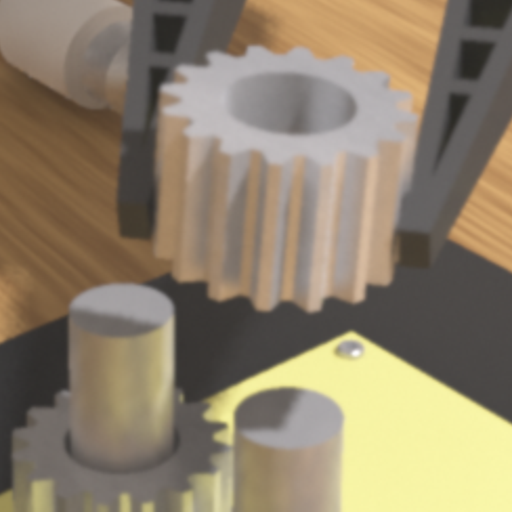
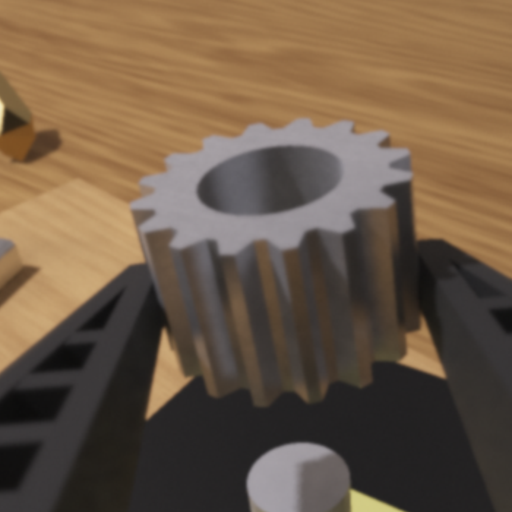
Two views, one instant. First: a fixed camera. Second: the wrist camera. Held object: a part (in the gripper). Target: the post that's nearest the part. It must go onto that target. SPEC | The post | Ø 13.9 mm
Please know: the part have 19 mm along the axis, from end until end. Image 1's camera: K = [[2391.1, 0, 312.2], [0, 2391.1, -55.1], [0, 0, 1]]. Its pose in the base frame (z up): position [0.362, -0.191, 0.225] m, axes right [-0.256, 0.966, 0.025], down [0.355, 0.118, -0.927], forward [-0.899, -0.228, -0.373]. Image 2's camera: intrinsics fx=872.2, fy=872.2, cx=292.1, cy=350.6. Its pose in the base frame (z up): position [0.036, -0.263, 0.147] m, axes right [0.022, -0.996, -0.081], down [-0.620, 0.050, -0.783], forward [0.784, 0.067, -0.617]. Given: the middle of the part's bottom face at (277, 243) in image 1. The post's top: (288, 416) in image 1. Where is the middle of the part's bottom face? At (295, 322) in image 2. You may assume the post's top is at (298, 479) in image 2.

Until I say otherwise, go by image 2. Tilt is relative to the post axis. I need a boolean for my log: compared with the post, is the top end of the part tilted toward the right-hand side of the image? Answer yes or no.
no

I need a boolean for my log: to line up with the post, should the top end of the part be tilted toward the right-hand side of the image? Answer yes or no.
yes

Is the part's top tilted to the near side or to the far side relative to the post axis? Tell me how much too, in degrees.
1° to the far side

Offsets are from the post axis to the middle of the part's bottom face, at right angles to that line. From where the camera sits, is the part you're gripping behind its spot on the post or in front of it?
Behind

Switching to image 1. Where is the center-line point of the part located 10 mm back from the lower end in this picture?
(283, 170)

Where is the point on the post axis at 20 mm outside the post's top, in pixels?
(292, 275)

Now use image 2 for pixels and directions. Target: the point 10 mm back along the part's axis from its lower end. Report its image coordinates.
(282, 250)

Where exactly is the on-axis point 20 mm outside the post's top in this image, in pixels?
(285, 364)

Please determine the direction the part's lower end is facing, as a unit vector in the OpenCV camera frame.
[0.14, 0.78, 0.60]

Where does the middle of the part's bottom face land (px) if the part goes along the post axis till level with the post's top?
(309, 469)

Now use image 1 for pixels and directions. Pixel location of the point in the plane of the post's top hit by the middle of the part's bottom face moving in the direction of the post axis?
(273, 422)

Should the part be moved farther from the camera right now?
Yes

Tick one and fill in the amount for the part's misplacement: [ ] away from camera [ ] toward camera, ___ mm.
Toward camera, 1.3 mm
